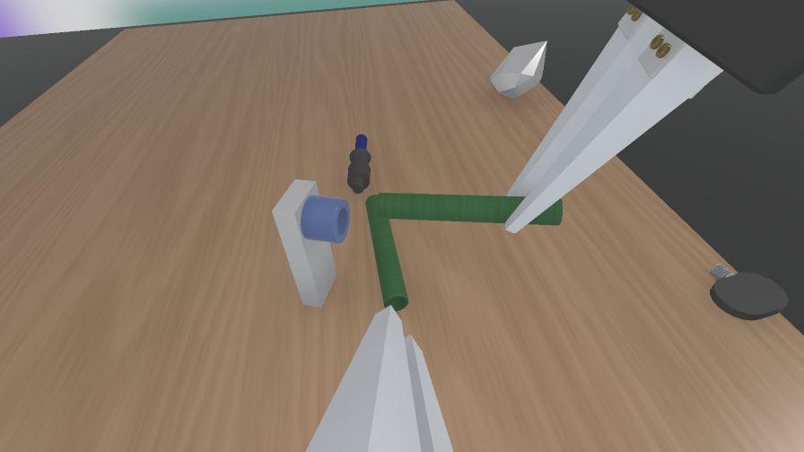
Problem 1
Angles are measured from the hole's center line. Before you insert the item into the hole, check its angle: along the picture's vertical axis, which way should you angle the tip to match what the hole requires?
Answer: Up
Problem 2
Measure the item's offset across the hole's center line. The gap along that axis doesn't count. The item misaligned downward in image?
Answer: No
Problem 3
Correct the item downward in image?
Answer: Yes
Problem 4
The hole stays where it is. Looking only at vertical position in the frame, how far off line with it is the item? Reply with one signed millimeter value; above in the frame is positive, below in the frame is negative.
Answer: +11.8 mm
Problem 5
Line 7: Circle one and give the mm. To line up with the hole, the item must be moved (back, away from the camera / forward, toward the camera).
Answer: Forward, toward the camera, 24.9 mm
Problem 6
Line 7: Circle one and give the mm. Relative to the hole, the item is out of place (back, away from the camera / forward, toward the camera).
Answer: Back, away from the camera, 24.9 mm
